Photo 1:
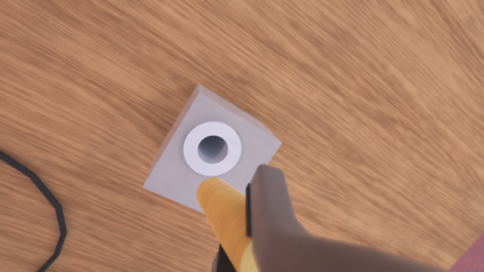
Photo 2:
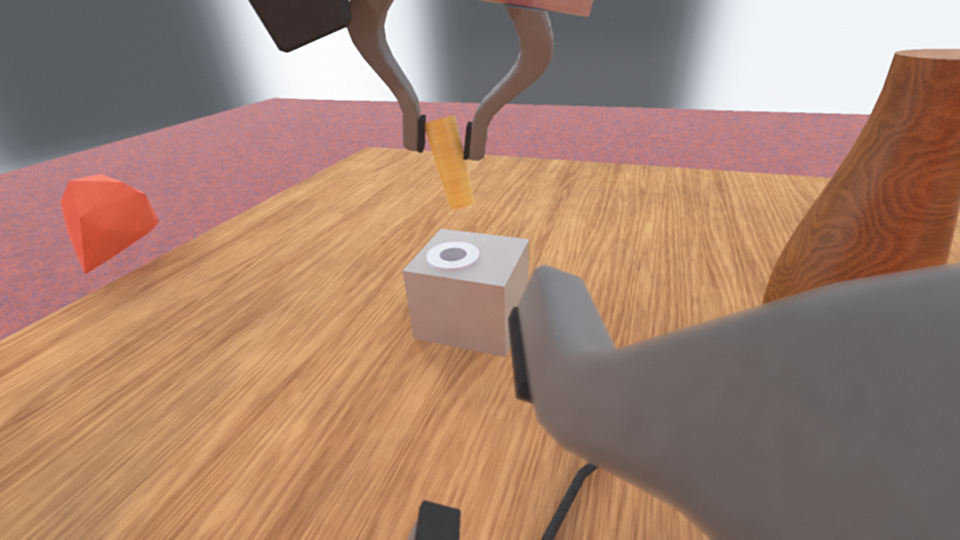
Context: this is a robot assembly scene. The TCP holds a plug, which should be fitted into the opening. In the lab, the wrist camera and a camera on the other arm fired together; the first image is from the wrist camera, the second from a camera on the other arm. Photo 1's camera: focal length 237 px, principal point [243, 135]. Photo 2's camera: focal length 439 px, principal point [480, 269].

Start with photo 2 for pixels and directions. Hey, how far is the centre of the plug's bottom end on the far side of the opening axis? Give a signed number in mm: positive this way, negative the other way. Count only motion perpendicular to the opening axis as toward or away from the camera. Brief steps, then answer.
Photo 2: tip at [462, 205], opening at [453, 254]
Photo 1: tip at [212, 193], opening at [213, 149]
Let g be the gap along the axis, d the offset away from photo 2's camera, and s the offset to the right in photo 2
s ≈ 7.1 mm
In photo 2 it looks 24.3 mm out along the axis: 0.87 g + 0.49 d - 0.01 s = 24.3
In photo 1 it looks -3.4 mm across the axis (right is positive): 0.95 d - 0.3 s = -3.4
Solving: g = 28.8 mm, d = -1.3 mm
So: -1.3
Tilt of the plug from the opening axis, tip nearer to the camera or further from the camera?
Nearer
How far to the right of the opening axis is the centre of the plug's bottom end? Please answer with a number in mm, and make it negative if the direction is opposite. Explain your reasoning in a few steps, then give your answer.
Tip at [462, 205], opening at [453, 254]
Gap along the axis ≈ 28.7 mm
Pushed straight in, it lands at [466, 254]
Its miss has a component of 13.0 px to the right
Scale that way ≈ 1.85 px/mm
Offset = 13.0 / 1.85 = 7.0 mm
So: 7.0
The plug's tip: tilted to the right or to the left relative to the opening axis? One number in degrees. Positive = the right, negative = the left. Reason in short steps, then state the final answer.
Tip at [462, 205]
30 mm back along its center line: [446, 145]
If it were straight, that would be at [458, 146]
The difference has a component of 11.8 px to the left
At about 2.09 px/mm, that's 11.8 / 2.09 = 5.6 mm
Its tail end leans asin(5.6 / 30) = 11° that way, so its tip points to the right
So: 11
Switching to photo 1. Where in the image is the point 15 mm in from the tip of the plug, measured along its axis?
[226, 208]
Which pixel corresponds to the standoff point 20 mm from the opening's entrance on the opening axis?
[216, 167]
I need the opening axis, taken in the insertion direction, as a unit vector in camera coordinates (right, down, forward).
[-0.19, -0.30, 0.93]
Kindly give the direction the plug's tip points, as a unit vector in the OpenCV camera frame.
[-0.43, -0.13, 0.89]
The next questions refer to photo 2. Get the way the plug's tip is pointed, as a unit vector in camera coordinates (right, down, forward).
[0.25, 0.91, 0.32]
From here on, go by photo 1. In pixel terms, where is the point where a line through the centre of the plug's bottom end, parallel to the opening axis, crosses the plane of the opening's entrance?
[208, 162]
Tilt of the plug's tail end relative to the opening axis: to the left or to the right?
Right
